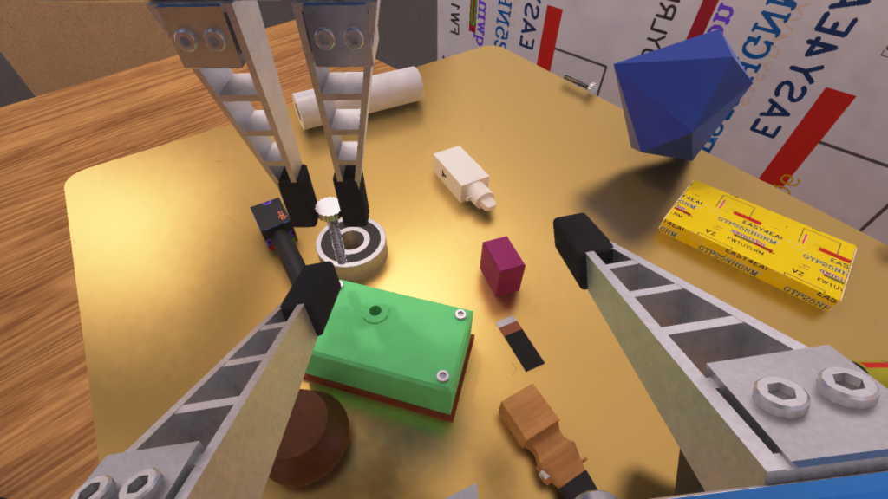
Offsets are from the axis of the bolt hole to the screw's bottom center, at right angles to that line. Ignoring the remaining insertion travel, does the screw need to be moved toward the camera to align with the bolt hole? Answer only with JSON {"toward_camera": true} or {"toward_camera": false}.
{"toward_camera": true}

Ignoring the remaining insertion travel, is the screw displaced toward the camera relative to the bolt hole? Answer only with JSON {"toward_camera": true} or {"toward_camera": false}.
{"toward_camera": false}

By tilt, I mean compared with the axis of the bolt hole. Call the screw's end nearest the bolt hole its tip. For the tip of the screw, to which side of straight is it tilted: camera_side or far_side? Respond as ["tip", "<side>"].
["tip", "far_side"]

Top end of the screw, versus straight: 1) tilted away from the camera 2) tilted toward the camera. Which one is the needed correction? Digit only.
1

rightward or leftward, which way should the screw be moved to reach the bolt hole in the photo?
rightward

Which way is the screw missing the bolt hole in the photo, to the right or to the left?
It's missing it to the left.
